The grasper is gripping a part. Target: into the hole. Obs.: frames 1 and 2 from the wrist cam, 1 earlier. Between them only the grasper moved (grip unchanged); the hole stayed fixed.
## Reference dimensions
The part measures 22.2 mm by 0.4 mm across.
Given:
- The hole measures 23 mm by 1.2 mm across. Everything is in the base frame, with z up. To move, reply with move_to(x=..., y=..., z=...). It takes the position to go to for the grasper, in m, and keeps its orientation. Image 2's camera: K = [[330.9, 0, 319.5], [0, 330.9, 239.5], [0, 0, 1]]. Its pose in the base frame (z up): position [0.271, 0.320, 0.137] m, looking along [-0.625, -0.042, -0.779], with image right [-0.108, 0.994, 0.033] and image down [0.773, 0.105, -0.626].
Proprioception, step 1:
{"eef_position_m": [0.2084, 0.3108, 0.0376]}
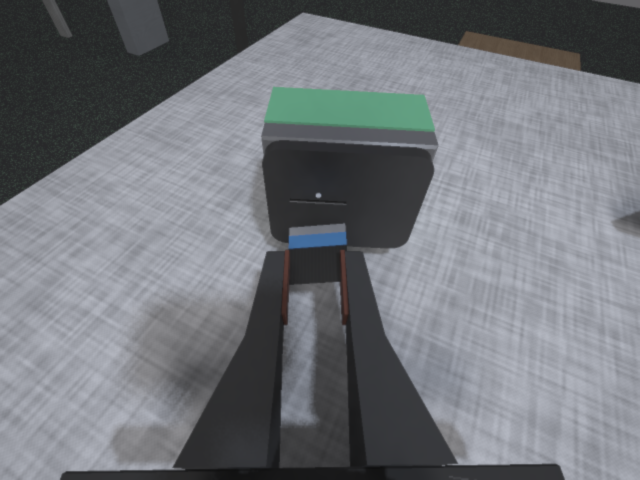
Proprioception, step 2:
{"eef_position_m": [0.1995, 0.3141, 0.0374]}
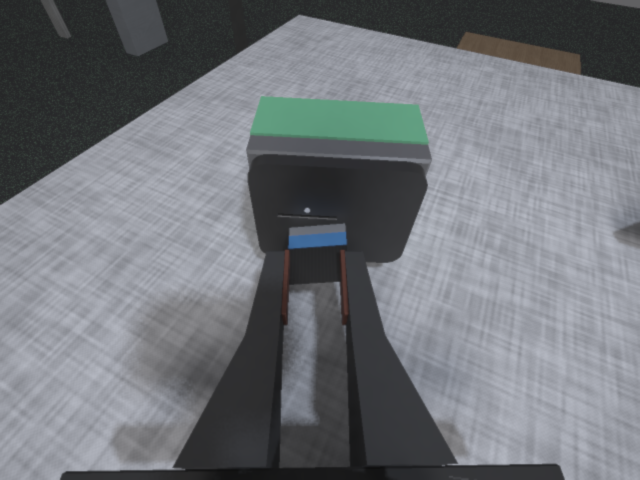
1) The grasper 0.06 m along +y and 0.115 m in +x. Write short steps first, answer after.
Now at [0.1995, 0.3141, 0.0374]
Move by [0.1150, 0.0600, 0.0000]
x: 0.1995 + 0.1150 = 0.3145
y: 0.3141 + 0.0600 = 0.3741
z: 0.0374 + 0.0000 = 0.0374
So: move_to(x=0.3145, y=0.3741, z=0.0374)
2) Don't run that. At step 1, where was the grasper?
[0.2084, 0.3108, 0.0376]
